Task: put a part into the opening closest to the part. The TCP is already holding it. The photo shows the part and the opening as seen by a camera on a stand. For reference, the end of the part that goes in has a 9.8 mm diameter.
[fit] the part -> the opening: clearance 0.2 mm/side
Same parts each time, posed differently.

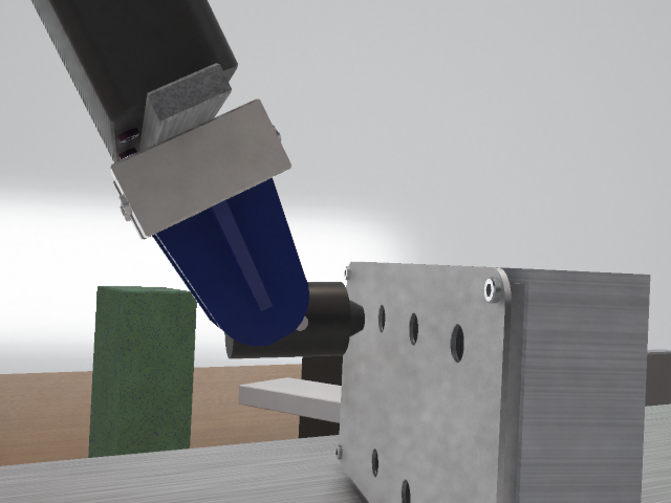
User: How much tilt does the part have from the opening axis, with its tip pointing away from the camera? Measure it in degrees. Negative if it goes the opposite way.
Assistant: 3.8

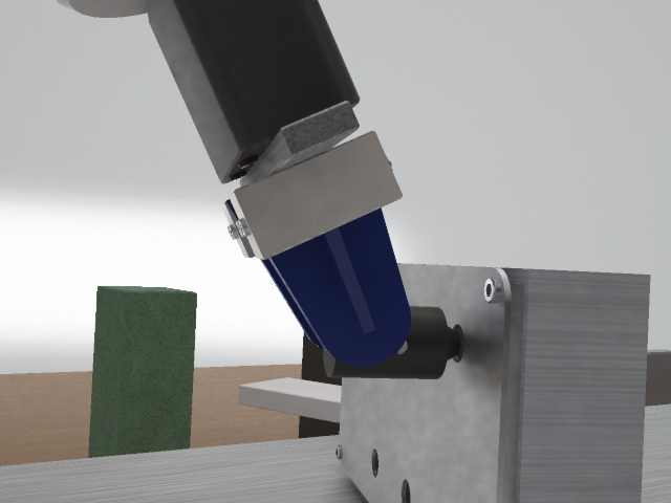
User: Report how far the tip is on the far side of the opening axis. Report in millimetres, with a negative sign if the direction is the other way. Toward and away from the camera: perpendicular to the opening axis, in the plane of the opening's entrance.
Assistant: 0.0
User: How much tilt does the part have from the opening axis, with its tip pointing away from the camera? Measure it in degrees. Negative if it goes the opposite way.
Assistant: 0.0

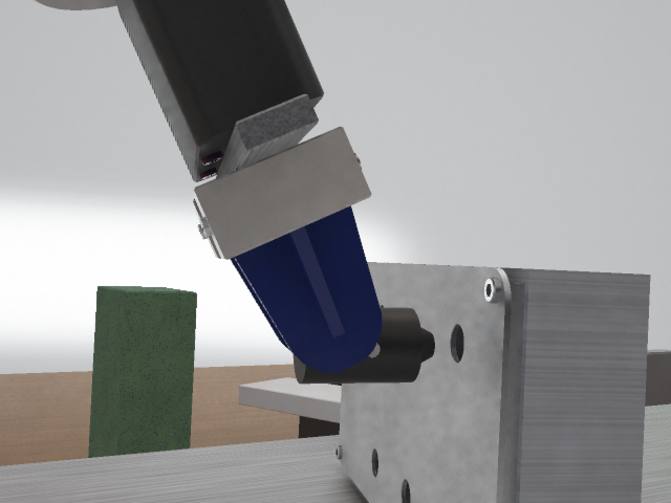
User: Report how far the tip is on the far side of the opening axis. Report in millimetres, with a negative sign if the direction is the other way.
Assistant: -4.5
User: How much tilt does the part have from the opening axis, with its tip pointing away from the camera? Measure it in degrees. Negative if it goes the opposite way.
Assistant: 1.9

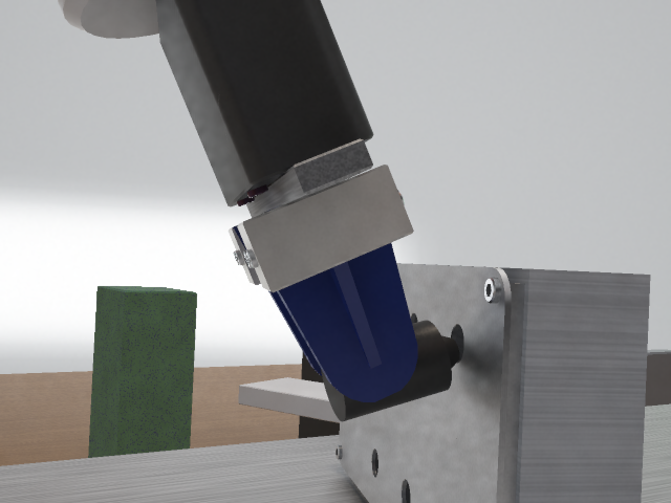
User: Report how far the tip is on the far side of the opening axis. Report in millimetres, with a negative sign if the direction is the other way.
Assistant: -0.7
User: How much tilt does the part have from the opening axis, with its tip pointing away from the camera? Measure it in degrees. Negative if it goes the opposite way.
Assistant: 2.8
